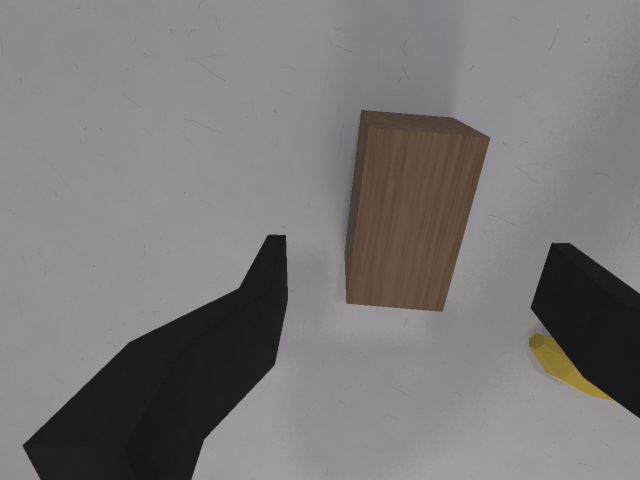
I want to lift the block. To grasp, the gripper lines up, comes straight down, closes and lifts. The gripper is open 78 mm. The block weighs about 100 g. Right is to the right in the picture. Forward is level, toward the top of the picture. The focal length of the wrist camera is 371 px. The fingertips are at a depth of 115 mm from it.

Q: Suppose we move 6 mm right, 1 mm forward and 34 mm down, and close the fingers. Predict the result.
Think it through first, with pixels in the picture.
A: Open fingertips: (313, 222) and (515, 228)
Their height above the table: 54 mm
Way in: clear.
Between the pads: nothing. They close 6 mm short of it.
Answer: The fingers miss it, and close on air.

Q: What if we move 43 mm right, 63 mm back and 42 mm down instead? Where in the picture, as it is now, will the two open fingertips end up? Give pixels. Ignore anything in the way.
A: (389, 338) and (553, 344)

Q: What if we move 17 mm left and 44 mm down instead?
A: (259, 213) and (445, 218)

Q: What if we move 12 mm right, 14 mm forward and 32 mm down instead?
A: (328, 193) and (541, 199)

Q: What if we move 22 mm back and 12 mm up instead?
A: (285, 349) and (540, 359)
